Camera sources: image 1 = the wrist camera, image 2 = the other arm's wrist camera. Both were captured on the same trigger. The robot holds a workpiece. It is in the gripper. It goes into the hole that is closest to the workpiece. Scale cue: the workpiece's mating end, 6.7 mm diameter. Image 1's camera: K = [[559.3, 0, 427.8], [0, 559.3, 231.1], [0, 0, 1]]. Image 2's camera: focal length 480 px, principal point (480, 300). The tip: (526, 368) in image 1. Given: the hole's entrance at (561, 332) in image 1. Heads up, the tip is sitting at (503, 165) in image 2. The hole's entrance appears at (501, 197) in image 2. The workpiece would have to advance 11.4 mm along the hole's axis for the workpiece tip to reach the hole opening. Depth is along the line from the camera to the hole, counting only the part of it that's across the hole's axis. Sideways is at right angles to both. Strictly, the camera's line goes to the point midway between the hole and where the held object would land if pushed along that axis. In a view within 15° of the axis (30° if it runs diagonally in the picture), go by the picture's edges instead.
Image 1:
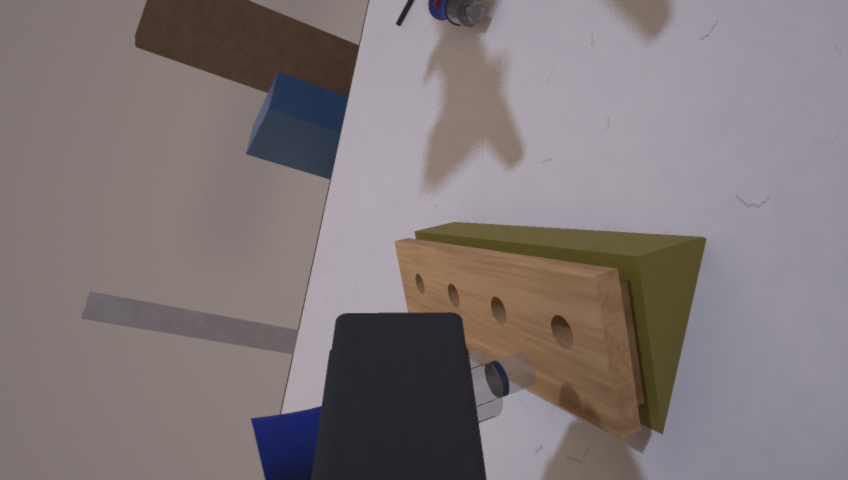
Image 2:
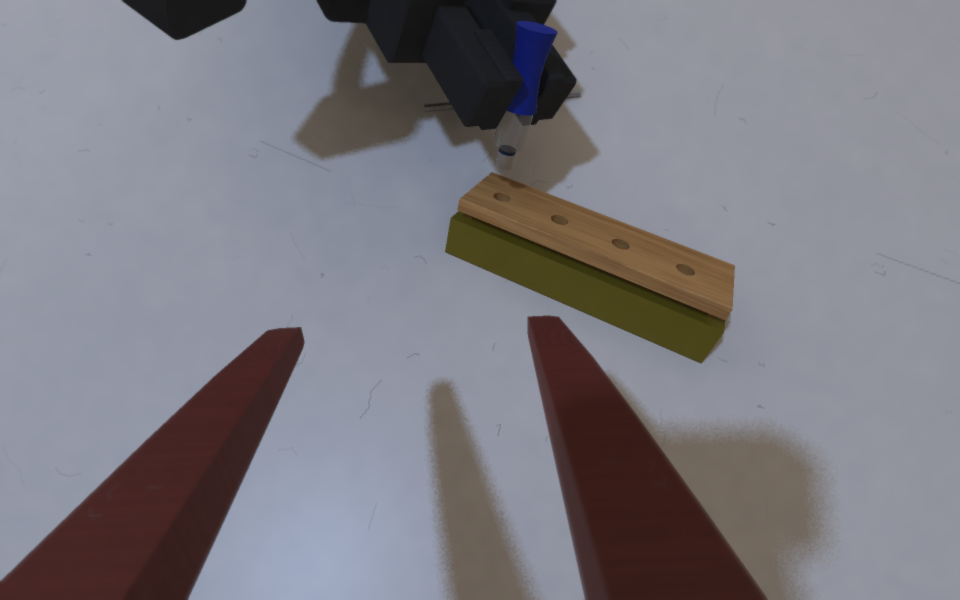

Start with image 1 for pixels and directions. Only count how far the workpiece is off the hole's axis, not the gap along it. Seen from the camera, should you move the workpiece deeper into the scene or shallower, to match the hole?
Deeper

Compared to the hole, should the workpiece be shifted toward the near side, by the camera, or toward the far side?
Toward the far side, 1.6 mm.

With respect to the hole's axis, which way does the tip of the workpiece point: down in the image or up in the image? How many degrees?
1° down

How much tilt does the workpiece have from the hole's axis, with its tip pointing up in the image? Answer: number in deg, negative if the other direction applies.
-1
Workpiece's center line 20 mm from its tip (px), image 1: (430, 402)
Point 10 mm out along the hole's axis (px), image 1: (520, 346)
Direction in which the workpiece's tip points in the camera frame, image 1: [0.91, -0.21, 0.37]
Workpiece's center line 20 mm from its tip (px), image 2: (515, 115)
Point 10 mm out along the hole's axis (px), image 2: (507, 174)
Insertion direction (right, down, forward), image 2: [-0.18, 0.75, 0.64]
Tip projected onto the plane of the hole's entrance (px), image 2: (497, 191)
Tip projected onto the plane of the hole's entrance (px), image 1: (574, 351)
